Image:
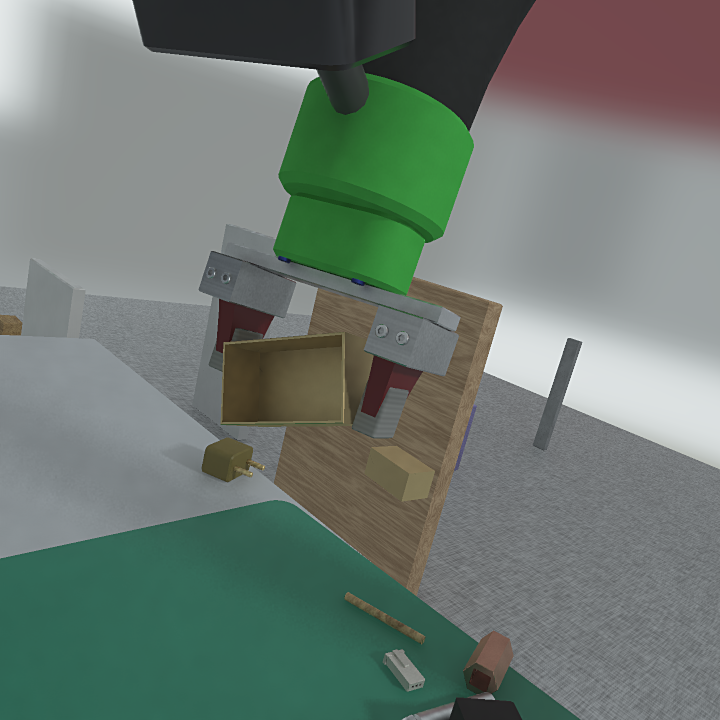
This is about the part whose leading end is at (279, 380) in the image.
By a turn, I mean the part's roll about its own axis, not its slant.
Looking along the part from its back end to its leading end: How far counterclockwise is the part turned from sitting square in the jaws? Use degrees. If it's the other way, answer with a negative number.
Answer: -21.5
